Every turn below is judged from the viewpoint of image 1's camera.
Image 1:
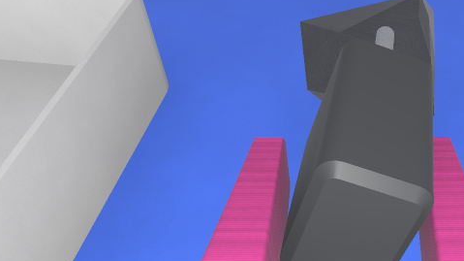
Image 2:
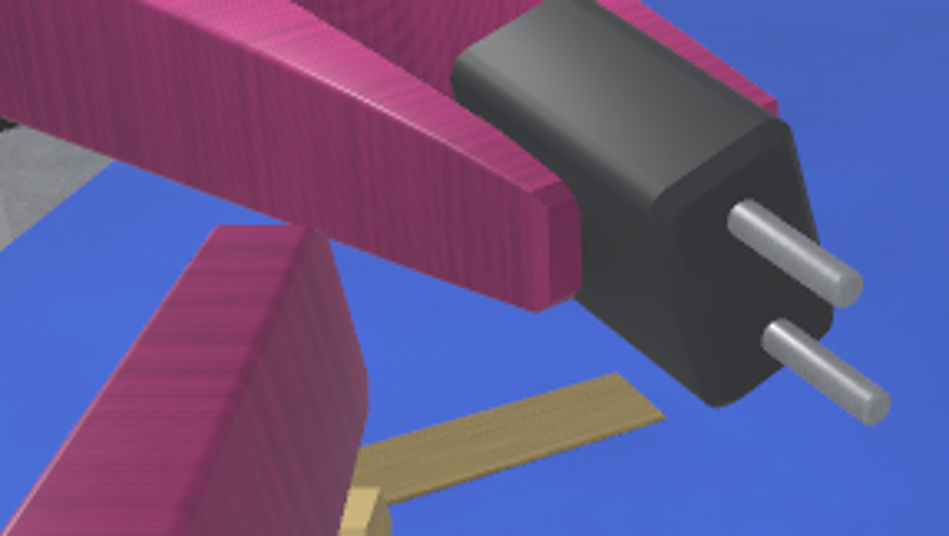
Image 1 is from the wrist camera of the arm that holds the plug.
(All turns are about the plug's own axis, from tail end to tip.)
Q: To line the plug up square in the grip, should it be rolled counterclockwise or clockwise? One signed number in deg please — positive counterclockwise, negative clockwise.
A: 19
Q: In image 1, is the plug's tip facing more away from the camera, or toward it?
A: Away
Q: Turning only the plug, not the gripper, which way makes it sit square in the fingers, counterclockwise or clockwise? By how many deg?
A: 19° counterclockwise
